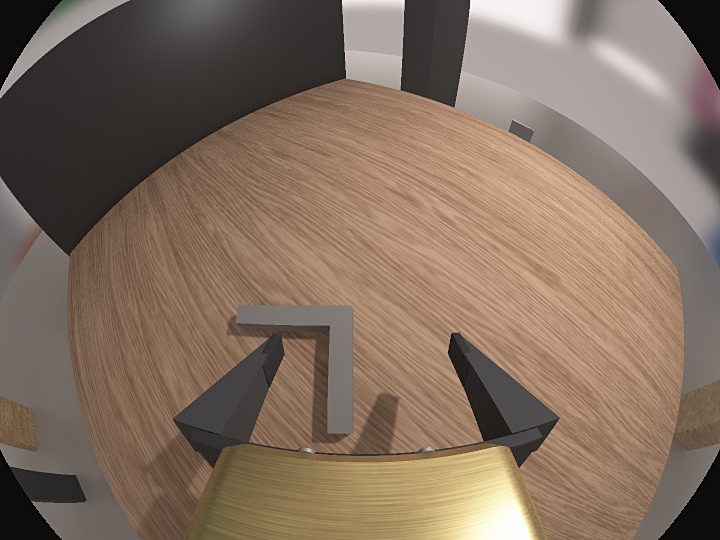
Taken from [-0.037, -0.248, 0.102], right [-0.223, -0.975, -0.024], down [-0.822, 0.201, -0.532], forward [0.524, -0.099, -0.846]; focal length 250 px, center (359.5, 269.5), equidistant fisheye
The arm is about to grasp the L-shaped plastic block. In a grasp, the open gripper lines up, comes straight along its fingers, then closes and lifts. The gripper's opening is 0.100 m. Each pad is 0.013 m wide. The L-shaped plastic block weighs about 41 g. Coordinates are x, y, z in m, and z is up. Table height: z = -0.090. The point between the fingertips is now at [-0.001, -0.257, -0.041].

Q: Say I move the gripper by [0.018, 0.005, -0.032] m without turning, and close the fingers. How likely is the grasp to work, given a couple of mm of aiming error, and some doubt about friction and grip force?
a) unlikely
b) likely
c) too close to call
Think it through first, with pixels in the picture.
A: Open fingertips: [287, 333] and [422, 334]
Their height above the table: 0.017 m
Way in: clear.
The fingers overlap it by 0.005 m from their tips.
Width at the pads: 0.016 m
Once gripped, the pads press on it head-on.
Weight: about 41 g
Center of mass: [313, 345]
The pads can hold that.
Answer: b

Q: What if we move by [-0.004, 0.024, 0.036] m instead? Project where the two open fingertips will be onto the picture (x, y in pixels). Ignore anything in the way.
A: [218, 337] and [428, 343]

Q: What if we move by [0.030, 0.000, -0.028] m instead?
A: [290, 316] and [424, 316]
